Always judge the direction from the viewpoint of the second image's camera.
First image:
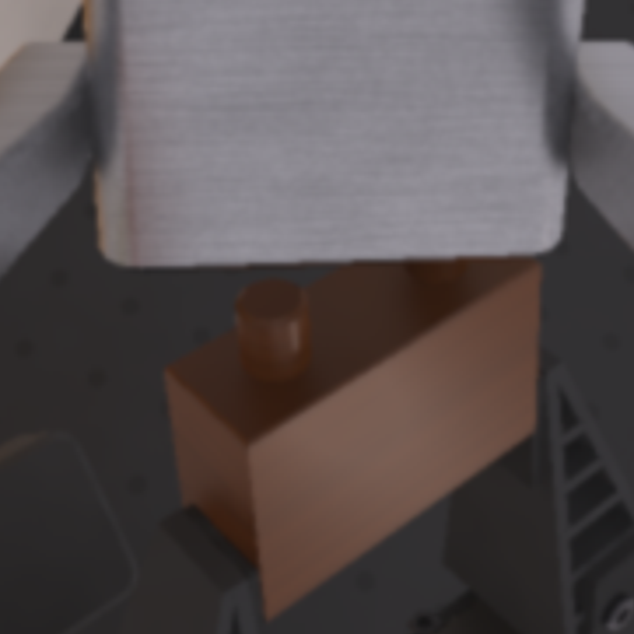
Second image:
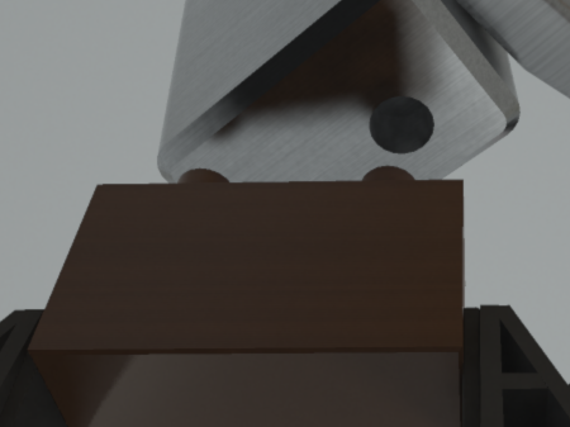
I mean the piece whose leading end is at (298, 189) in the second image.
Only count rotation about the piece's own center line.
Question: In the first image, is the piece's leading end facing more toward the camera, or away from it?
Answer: toward
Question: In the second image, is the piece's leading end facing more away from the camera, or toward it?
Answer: away
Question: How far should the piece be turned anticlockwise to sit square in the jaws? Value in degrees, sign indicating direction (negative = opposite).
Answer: 0
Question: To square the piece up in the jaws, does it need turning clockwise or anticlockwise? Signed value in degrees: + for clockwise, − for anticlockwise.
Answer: 0
